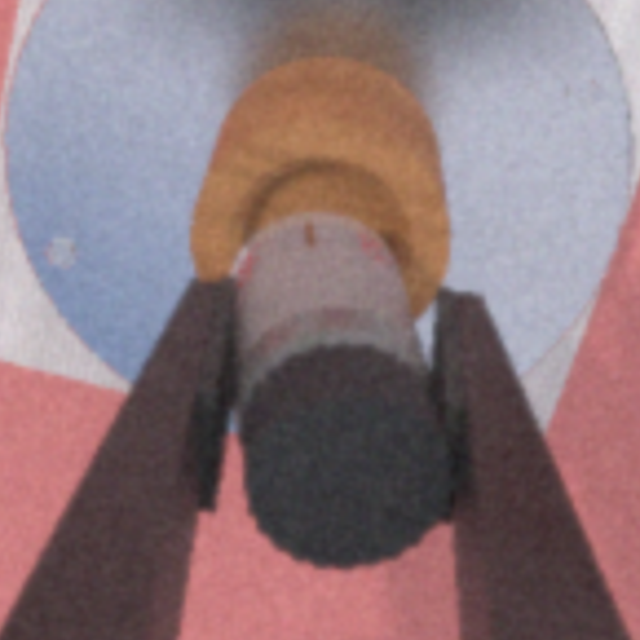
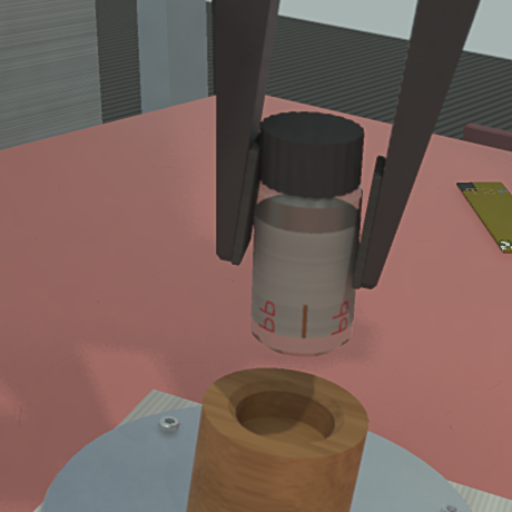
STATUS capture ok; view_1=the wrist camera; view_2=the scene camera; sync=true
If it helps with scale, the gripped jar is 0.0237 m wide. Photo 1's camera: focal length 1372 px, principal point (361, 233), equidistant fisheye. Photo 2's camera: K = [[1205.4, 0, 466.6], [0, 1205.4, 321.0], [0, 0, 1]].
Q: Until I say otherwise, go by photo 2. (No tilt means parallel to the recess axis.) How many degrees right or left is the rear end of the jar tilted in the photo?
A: 7° left.
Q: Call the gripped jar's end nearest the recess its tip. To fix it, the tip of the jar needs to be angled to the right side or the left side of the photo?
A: It needs to be angled to the left side.
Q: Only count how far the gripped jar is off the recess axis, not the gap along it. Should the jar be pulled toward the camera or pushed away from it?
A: pushed
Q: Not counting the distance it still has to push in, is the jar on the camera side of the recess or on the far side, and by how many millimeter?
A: On the camera side, 3.5 mm.
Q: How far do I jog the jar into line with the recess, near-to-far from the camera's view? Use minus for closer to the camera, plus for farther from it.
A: +3.5 mm
